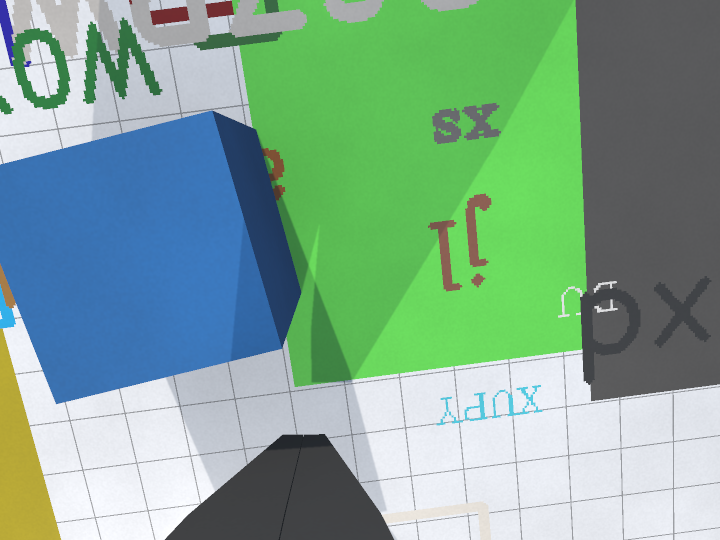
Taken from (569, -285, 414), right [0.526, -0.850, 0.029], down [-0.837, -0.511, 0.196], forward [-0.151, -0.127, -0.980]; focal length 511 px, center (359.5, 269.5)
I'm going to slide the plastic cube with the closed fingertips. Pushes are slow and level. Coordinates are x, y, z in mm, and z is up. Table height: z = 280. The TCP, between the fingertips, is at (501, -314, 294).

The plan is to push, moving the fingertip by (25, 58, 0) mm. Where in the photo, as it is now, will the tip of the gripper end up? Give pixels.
(147, 262)

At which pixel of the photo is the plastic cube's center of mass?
(171, 246)

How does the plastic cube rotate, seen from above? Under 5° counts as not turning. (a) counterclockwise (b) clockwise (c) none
b
